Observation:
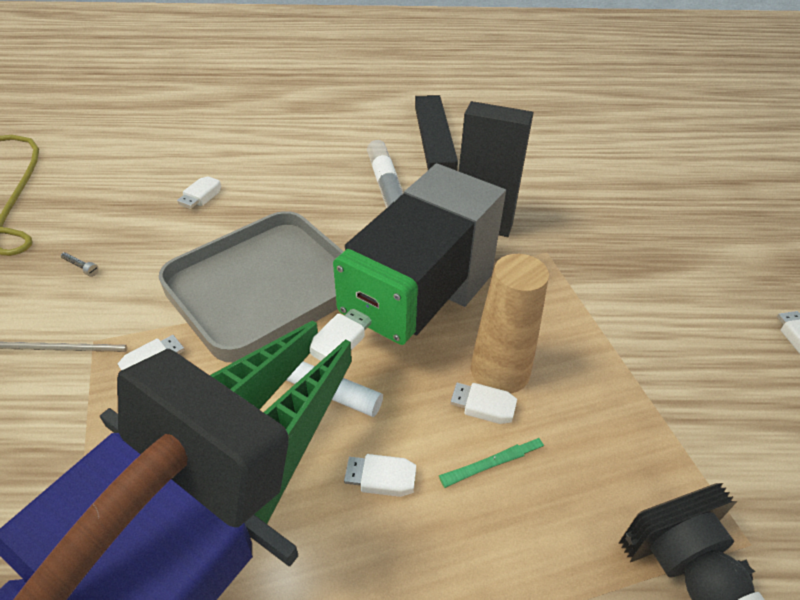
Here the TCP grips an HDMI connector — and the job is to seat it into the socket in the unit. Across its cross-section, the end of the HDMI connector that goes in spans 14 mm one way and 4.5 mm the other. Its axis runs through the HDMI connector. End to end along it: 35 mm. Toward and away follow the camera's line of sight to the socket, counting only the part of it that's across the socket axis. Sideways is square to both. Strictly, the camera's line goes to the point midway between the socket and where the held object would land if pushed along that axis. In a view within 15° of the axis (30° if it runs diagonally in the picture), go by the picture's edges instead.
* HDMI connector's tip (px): (361, 315)
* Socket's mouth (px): (367, 299)
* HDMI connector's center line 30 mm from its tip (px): (326, 349)
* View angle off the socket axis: 56.4°
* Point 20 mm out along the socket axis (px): (345, 321)
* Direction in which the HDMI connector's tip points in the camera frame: [0.56, -0.59, 0.58]
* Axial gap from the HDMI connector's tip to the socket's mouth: 8.1 mm
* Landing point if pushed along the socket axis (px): (370, 306)
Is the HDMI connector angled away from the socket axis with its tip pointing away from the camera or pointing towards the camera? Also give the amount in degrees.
0.0°
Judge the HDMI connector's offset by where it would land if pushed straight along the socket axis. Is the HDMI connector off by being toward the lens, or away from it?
Away from the lens, 3.4 mm.
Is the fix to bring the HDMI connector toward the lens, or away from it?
Toward the lens, 3.4 mm.
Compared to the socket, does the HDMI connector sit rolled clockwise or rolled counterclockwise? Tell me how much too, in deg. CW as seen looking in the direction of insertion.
0.0°
